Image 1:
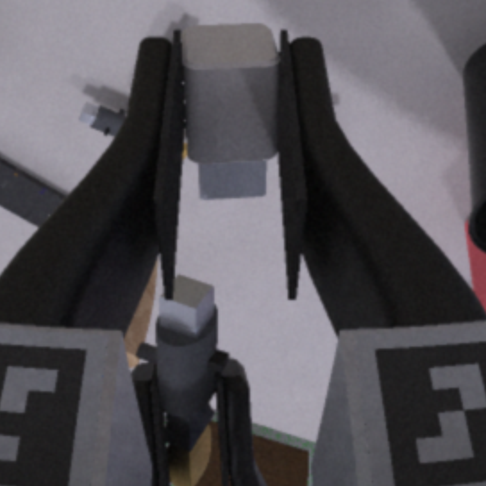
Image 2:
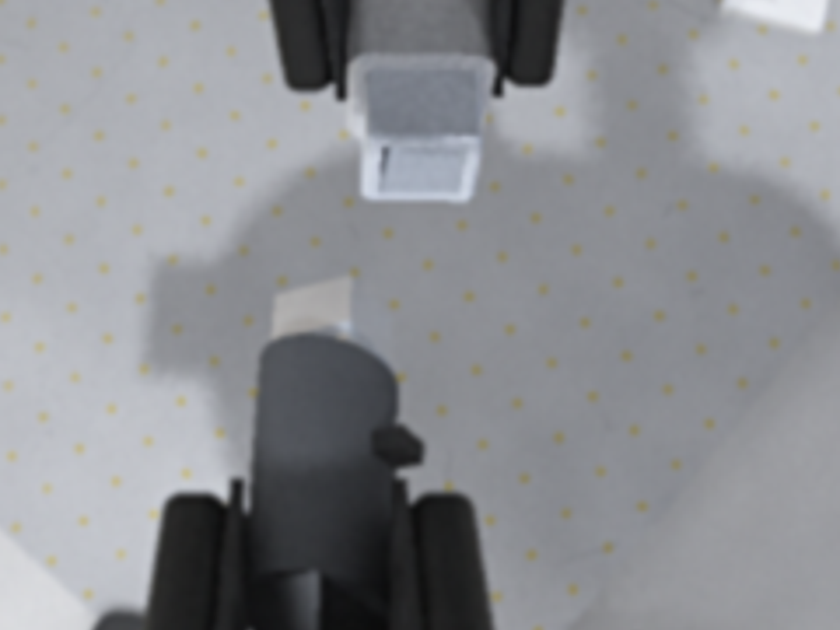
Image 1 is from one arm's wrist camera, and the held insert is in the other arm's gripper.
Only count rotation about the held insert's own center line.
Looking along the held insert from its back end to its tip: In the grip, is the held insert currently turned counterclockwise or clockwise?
Counterclockwise
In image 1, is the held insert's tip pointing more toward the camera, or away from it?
Toward
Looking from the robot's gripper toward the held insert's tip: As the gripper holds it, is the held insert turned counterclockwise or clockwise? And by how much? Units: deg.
29.1° counterclockwise
